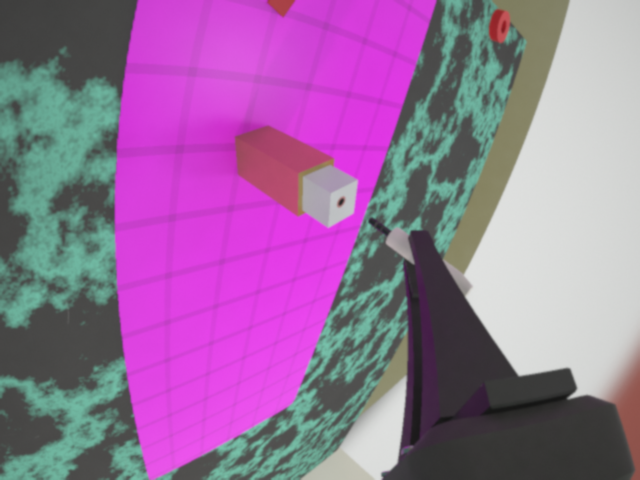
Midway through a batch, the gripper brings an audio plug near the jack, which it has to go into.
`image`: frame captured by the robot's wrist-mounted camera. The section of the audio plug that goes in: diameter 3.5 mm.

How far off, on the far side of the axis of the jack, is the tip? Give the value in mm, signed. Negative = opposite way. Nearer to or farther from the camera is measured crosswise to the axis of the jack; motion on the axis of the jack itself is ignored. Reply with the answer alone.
0.3
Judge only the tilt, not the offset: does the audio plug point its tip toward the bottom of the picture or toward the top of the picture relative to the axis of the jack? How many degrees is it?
up, 3 deg
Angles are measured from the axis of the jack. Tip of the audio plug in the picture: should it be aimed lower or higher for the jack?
lower
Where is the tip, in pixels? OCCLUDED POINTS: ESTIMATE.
(369, 219)
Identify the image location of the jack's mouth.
(341, 201)
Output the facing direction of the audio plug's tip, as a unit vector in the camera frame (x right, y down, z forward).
[-0.66, -0.55, 0.51]
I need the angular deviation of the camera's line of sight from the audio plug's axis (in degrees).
64 deg
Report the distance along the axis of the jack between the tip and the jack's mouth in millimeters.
18.1 mm
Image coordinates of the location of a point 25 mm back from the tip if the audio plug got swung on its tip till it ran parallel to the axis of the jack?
(413, 247)
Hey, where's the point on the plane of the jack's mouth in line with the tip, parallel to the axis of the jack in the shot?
(341, 202)
